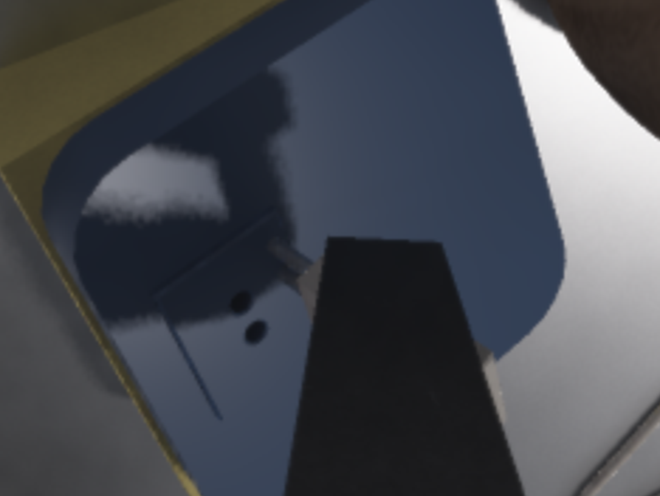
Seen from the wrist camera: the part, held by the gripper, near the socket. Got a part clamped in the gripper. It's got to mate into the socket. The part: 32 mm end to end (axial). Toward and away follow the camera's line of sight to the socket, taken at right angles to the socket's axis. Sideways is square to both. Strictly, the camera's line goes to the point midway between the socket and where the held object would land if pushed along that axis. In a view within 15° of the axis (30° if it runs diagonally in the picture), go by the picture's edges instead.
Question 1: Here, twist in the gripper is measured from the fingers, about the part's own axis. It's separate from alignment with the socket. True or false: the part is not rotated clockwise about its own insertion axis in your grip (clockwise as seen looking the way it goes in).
True
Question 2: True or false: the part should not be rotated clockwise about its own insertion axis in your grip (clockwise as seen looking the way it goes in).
False
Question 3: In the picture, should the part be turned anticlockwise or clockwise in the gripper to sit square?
clockwise
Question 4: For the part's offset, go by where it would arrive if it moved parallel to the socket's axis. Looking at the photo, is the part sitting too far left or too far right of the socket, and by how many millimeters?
Too far right, 7.2 mm
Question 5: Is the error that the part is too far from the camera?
No
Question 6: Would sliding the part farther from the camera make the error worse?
No
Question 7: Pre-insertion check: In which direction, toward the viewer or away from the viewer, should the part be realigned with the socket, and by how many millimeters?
Away from the viewer, 3.9 mm
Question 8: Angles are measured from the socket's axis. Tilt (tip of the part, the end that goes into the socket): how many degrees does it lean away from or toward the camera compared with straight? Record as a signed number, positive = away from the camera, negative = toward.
-9°
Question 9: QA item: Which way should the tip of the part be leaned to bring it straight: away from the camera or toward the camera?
The tip should be leaned 9° away from the camera.
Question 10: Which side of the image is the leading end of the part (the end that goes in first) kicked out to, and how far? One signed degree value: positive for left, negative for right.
6°
